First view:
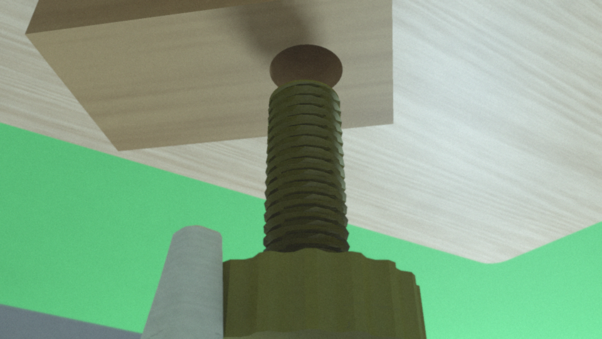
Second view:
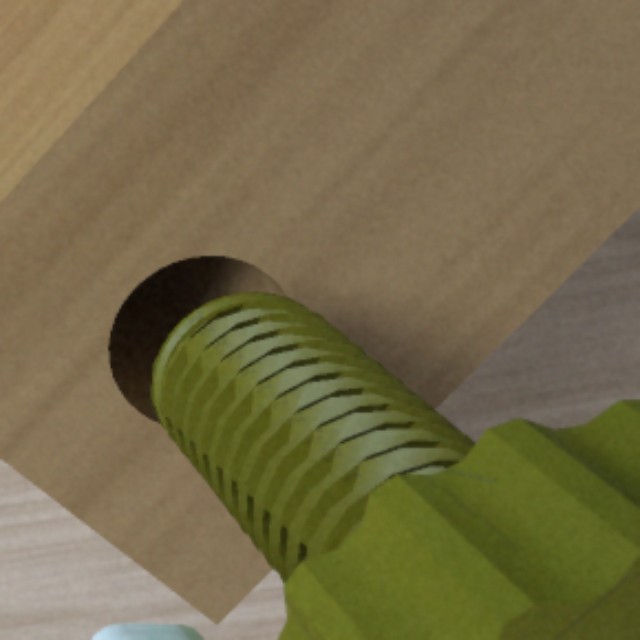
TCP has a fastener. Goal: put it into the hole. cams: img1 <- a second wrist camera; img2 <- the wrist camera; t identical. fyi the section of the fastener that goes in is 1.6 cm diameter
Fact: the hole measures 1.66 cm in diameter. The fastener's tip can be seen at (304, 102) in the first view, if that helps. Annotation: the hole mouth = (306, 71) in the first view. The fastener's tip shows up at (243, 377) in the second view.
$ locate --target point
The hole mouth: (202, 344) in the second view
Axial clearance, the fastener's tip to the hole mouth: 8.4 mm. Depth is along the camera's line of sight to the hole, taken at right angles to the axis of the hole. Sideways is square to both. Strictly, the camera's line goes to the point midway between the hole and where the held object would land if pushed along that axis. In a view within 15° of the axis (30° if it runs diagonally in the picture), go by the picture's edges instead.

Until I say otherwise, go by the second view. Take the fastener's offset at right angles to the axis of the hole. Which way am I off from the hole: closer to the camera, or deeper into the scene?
Closer to the camera.

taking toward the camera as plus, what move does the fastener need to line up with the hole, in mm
-1 mm

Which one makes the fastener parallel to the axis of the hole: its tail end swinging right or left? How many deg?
0°
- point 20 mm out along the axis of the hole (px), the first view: (307, 143)
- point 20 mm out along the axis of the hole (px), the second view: (310, 455)
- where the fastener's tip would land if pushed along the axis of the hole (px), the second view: (202, 335)
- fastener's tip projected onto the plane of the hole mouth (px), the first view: (303, 73)

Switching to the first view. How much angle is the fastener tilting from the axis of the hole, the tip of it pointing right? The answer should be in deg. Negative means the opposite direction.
0
